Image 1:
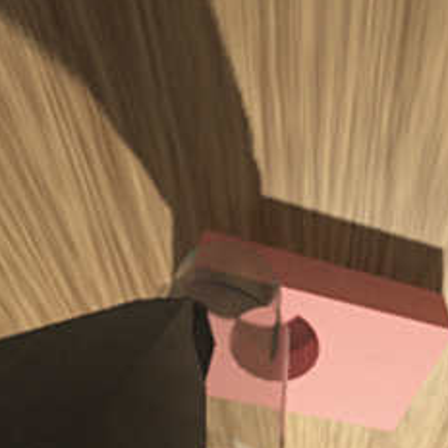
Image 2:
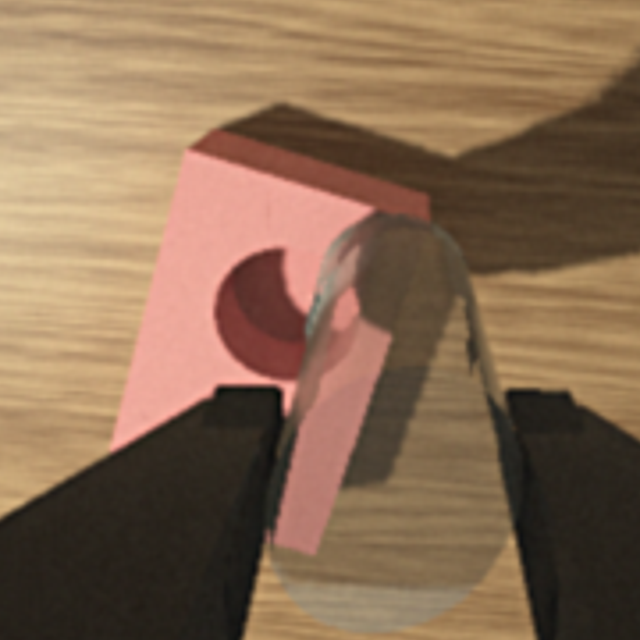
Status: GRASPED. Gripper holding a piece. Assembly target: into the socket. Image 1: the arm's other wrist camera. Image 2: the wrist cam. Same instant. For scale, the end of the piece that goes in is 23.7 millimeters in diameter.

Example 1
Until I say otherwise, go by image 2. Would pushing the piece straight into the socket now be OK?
No. Move the piece 15.7 mm to the left and 11.1 mm away from the viewer. Then guide it straight in.
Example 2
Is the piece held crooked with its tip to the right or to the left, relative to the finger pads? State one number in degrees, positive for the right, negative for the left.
0
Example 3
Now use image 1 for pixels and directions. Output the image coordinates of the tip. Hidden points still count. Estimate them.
(230, 292)
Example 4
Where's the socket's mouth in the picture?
(274, 347)
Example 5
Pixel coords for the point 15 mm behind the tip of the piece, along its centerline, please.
(220, 331)
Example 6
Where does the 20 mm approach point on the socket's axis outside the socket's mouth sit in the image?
(267, 400)
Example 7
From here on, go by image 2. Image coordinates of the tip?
(393, 281)
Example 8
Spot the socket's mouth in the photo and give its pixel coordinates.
(286, 316)
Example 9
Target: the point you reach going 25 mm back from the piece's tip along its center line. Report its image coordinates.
(392, 362)
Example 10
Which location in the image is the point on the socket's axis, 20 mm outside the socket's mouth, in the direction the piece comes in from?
(263, 378)
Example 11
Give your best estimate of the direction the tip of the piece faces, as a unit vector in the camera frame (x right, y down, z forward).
[0.03, -0.27, 0.96]
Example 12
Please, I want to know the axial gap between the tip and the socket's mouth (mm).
2.8
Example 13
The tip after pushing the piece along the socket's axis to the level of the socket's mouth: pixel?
(393, 274)
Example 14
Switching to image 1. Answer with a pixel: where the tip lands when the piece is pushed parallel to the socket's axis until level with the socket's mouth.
(232, 286)
